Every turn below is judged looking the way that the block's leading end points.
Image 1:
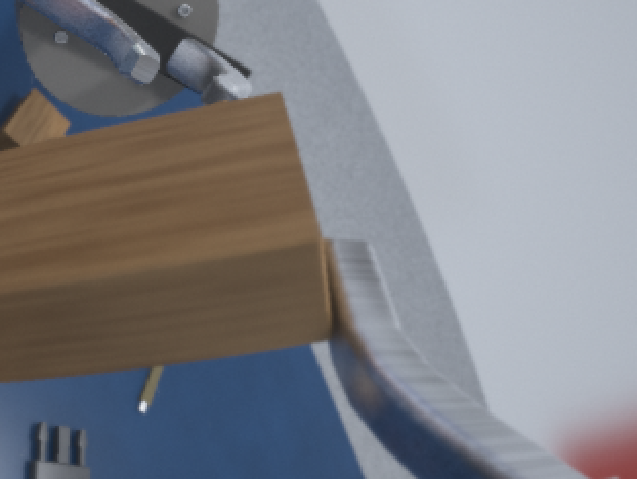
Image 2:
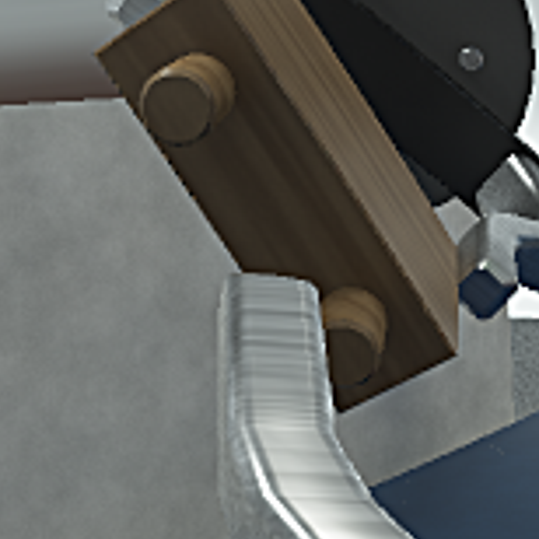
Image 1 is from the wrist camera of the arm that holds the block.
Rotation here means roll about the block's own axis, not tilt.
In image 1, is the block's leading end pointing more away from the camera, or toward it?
away
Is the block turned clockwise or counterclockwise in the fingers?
counterclockwise
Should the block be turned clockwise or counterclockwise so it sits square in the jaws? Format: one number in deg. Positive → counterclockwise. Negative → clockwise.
-17.9
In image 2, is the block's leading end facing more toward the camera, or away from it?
toward
